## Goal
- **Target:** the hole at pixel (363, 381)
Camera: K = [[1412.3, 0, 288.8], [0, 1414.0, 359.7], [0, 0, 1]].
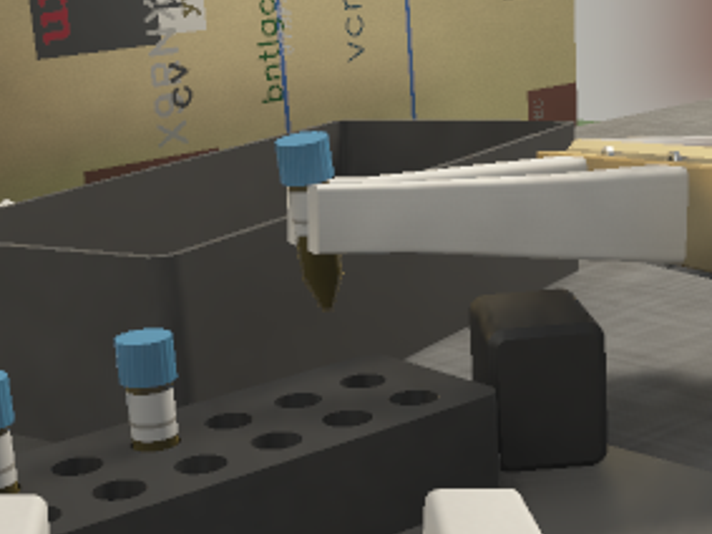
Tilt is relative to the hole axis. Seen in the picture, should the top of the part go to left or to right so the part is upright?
right

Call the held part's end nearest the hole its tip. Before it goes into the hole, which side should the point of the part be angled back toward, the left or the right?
It should be angled back toward the left.

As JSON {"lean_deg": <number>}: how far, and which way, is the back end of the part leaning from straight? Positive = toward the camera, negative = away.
{"lean_deg": 6}

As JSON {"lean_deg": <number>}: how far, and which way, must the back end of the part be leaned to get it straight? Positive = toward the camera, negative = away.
{"lean_deg": -6}

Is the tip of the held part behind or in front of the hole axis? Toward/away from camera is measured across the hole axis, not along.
behind

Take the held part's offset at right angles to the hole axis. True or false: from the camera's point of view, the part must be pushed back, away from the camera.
False

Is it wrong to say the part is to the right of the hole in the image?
Yes

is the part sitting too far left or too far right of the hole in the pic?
too far left
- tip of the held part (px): (327, 310)
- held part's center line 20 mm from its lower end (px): (315, 227)
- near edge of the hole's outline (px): (363, 388)
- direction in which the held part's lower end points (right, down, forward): [0.15, 0.91, 0.38]
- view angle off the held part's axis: 70°
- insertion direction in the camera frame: [0.08, 0.96, 0.28]

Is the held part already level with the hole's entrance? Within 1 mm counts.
no
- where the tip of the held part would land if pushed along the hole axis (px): (332, 372)
